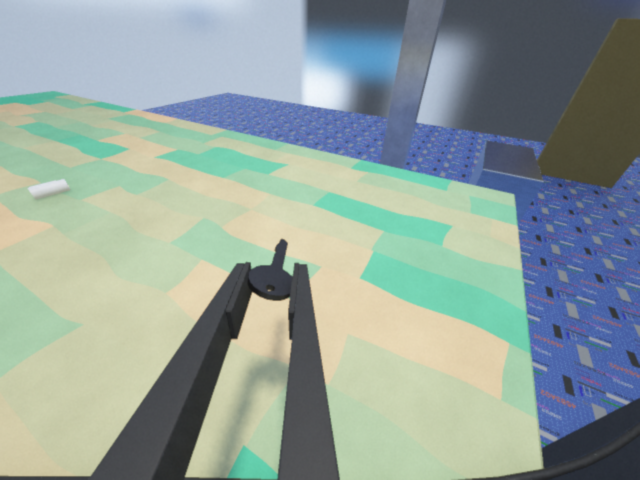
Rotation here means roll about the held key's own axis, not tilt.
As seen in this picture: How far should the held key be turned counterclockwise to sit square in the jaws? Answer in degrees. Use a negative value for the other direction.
19

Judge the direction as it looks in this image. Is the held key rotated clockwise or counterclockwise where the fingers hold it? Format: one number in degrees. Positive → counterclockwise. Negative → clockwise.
-19
